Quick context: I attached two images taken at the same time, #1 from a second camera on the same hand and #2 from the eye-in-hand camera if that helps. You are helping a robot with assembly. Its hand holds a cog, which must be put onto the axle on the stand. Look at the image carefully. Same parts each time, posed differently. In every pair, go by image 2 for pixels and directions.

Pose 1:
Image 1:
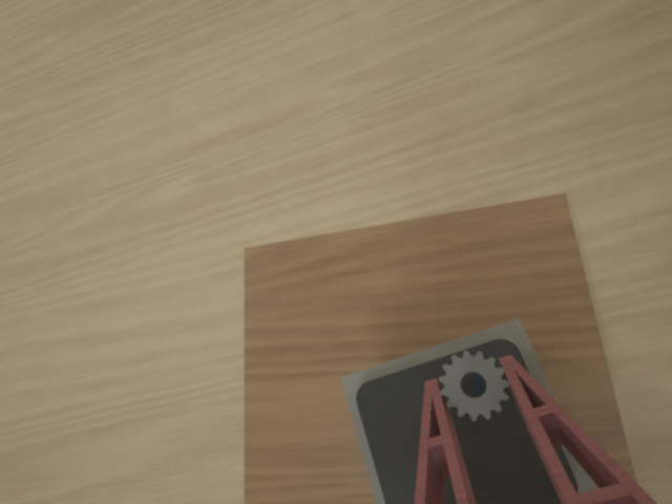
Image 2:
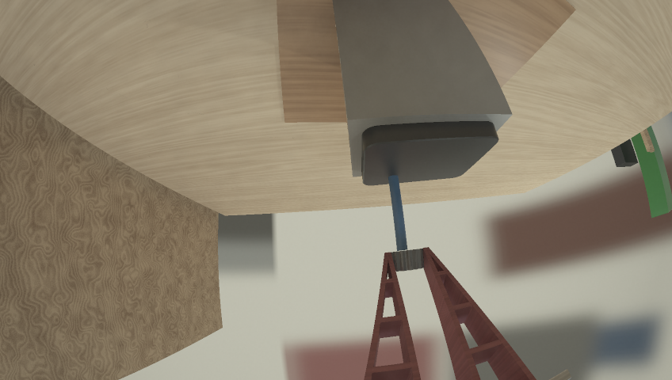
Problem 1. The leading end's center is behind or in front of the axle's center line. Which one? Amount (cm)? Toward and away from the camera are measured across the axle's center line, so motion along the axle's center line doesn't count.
behind, 0.1 cm
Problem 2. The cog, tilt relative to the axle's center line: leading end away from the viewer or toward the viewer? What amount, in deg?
0.0°
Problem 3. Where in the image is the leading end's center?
[406, 250]
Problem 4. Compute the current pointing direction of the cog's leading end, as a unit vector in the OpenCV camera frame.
[-0.06, -0.96, 0.28]

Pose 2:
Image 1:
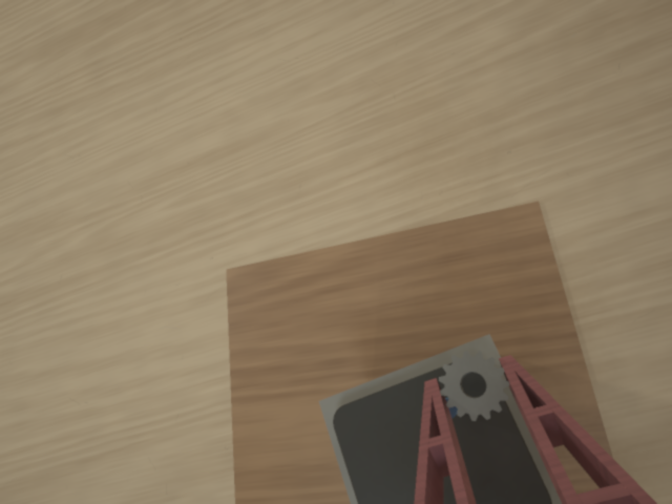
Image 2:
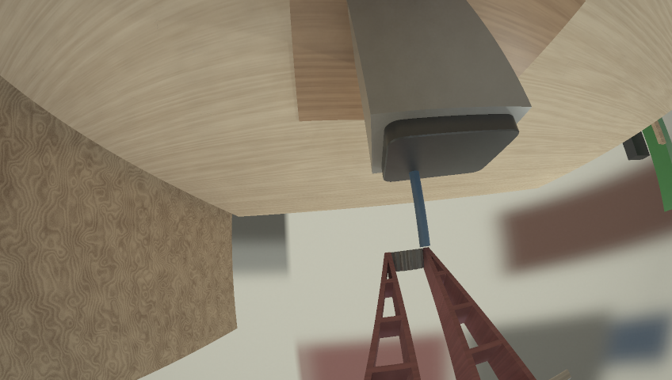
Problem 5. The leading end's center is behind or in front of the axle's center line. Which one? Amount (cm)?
behind, 0.2 cm
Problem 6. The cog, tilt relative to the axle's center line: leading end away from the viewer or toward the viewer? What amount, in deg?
0.0°
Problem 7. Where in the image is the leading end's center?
[406, 250]
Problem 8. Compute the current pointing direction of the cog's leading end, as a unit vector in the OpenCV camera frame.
[-0.08, -0.96, 0.28]

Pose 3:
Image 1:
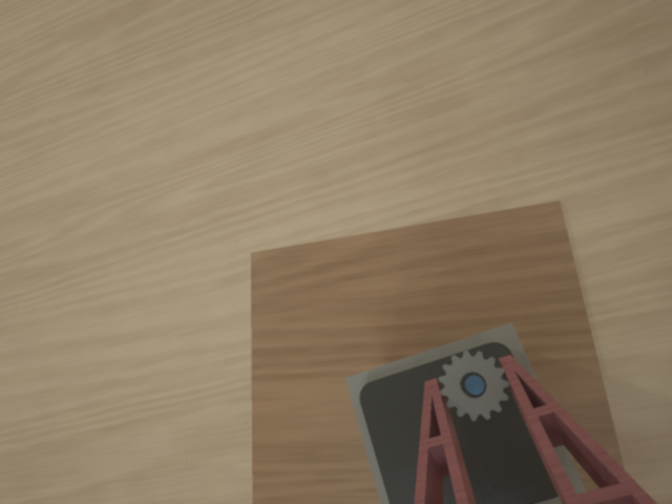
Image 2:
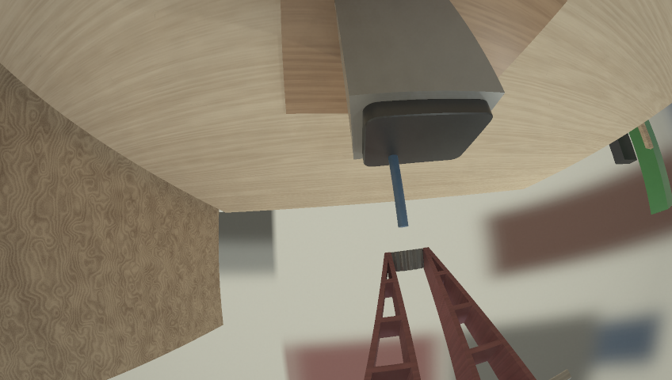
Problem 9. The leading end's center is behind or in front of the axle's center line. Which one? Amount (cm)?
0.0 cm
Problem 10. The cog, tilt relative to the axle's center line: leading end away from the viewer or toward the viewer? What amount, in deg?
0.0°
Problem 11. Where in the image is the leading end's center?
[406, 250]
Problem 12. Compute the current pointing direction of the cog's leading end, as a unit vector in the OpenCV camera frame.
[-0.08, -0.96, 0.28]

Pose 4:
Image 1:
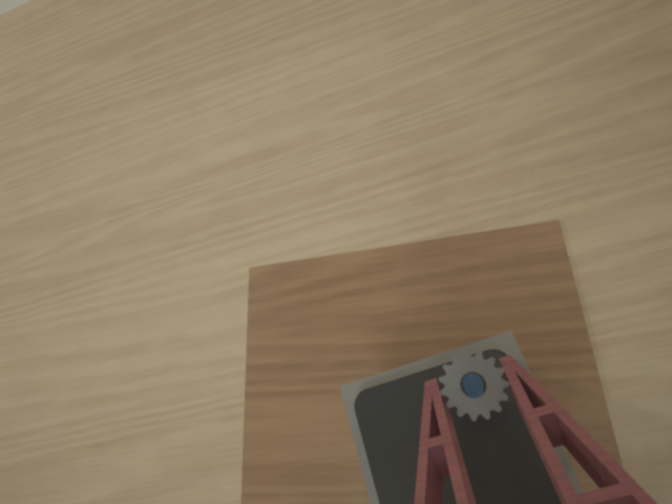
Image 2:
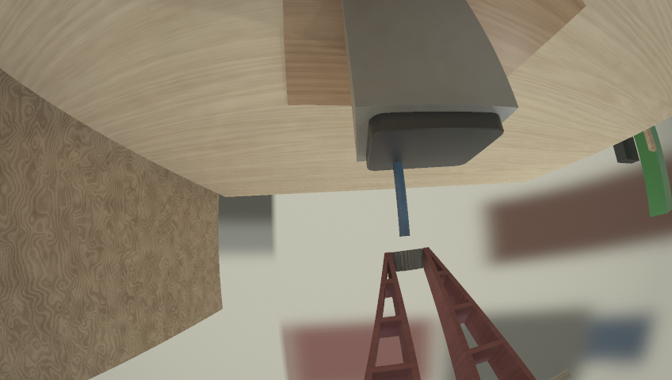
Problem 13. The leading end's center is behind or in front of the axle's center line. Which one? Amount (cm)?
in front, 0.1 cm
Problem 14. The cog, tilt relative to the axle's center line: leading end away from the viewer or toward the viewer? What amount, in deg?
away, 3.9°
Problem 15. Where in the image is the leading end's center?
[406, 250]
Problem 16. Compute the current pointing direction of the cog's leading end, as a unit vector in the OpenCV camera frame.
[-0.08, -0.96, 0.28]

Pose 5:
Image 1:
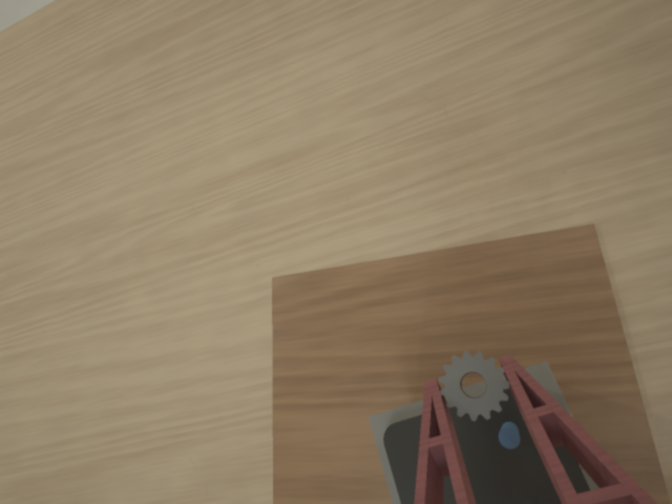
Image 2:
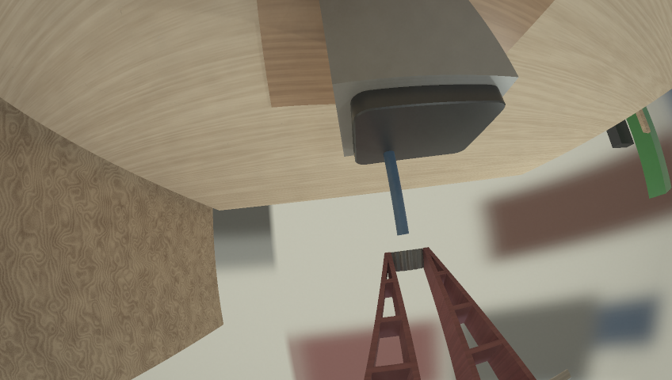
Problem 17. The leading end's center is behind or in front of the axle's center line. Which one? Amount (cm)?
behind, 2.0 cm
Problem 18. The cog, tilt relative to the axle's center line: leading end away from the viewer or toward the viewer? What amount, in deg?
away, 3.1°
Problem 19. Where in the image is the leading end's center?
[406, 250]
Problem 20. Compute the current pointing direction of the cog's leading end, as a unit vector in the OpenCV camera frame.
[-0.08, -0.96, 0.28]
